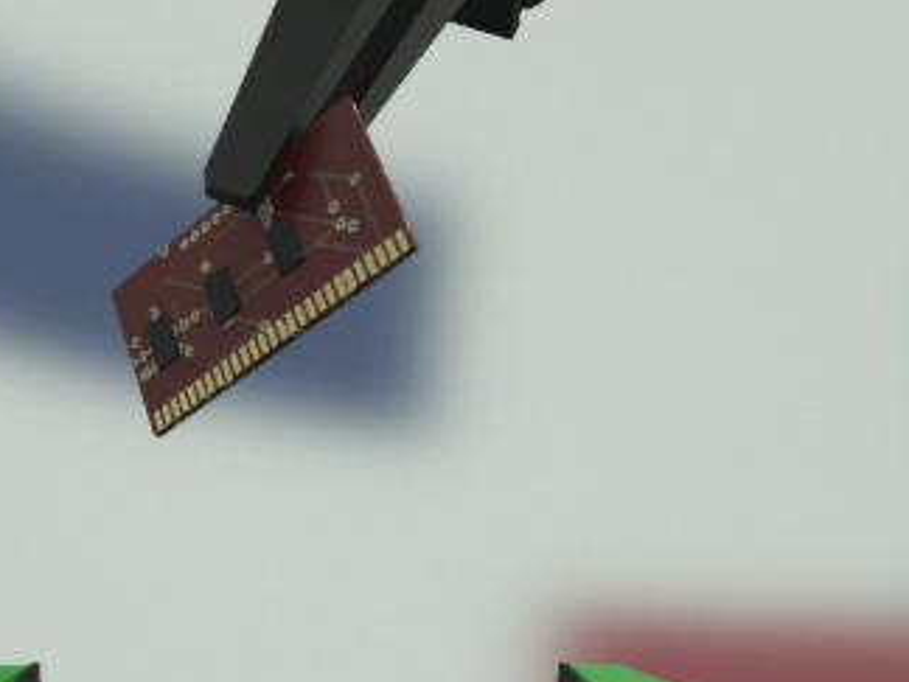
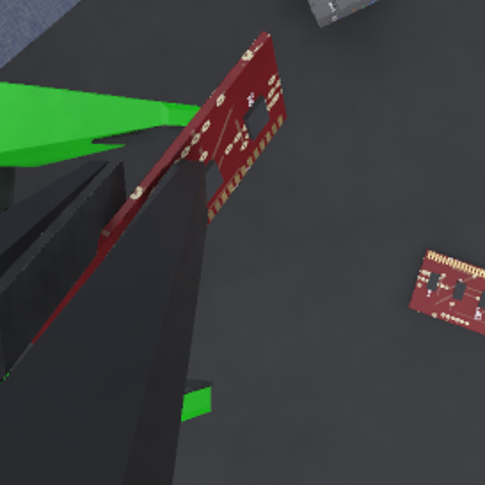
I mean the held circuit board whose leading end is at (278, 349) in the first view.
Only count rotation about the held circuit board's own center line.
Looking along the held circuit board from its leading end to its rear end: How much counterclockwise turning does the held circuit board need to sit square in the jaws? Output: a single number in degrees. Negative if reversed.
-30.9
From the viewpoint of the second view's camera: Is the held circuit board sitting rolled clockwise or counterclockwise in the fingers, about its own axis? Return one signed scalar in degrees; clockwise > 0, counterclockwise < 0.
30.9
